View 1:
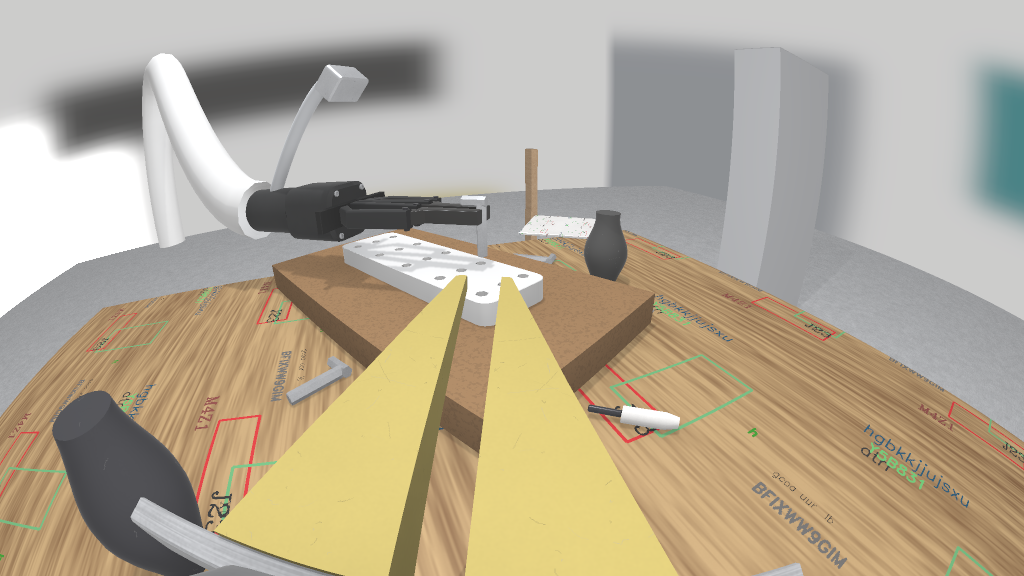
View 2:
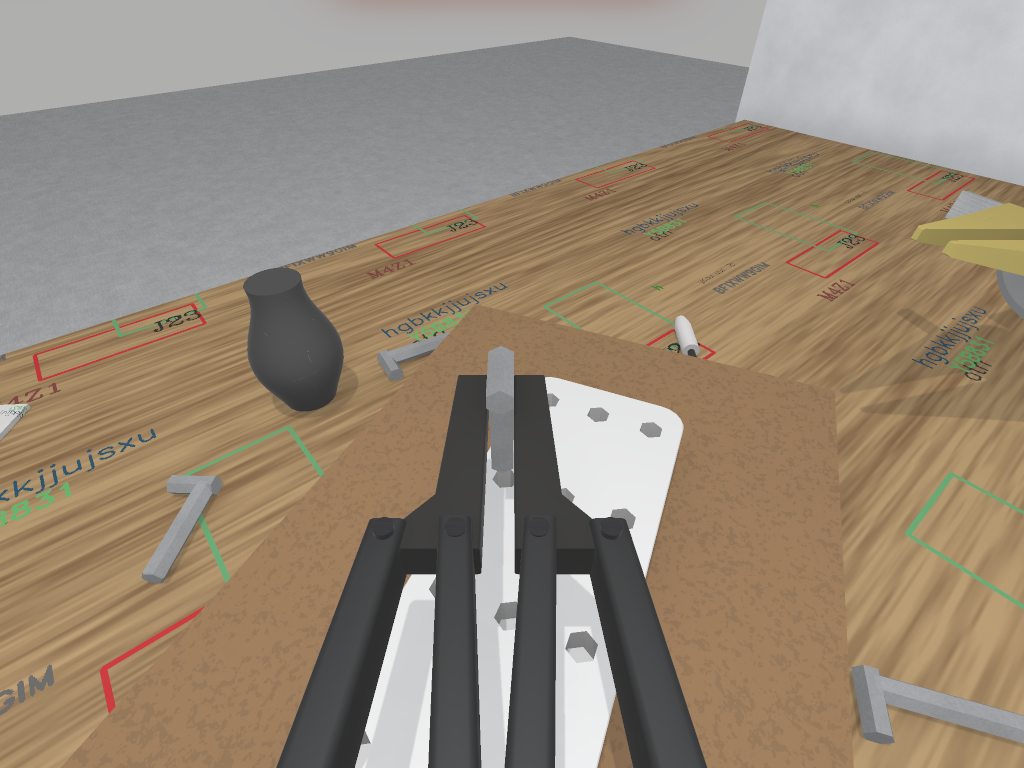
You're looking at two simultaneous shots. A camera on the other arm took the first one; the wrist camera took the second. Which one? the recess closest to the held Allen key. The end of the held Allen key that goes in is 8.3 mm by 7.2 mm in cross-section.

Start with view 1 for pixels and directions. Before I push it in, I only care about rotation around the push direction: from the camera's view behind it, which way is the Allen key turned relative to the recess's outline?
Counterclockwise

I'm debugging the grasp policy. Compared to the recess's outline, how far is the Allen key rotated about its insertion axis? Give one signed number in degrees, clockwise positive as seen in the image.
-23°

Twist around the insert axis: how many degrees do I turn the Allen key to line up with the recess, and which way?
23°, clockwise

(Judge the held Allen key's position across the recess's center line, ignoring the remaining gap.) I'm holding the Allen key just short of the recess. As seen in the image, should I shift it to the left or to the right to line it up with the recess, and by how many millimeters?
To the left, 1.4 mm

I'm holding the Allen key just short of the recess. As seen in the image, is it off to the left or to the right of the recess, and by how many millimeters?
To the right, 1.4 mm

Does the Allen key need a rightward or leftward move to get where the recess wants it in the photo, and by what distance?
Leftward, 1.4 mm
